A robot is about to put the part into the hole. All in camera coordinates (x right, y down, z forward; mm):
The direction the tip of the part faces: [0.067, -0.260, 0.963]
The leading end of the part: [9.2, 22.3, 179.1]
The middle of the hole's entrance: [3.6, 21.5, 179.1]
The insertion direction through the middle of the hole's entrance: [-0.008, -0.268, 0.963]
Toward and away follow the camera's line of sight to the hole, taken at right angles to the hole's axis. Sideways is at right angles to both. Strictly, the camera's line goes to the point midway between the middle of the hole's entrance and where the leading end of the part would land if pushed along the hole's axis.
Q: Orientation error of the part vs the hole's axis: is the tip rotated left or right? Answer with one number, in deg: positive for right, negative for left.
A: 4
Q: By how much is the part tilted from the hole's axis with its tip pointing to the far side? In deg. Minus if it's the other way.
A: 1
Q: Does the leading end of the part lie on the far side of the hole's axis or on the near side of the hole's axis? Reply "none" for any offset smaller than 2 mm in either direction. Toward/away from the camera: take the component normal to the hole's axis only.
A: none
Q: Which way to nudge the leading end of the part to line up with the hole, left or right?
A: left
